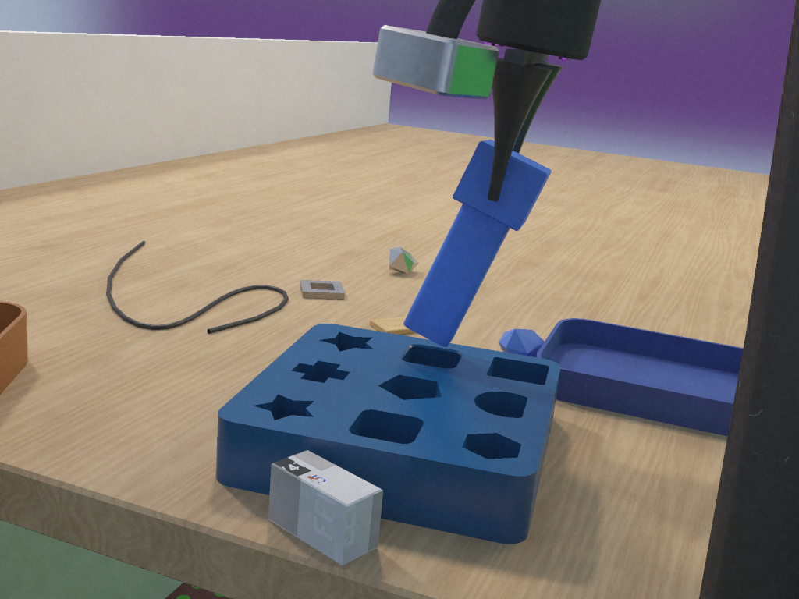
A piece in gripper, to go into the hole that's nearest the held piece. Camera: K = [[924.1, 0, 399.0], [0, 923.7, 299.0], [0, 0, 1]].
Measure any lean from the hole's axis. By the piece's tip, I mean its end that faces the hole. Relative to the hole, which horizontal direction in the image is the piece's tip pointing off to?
Left

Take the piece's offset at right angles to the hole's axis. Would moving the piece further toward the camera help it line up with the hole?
Yes

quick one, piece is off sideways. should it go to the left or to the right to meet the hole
to the right
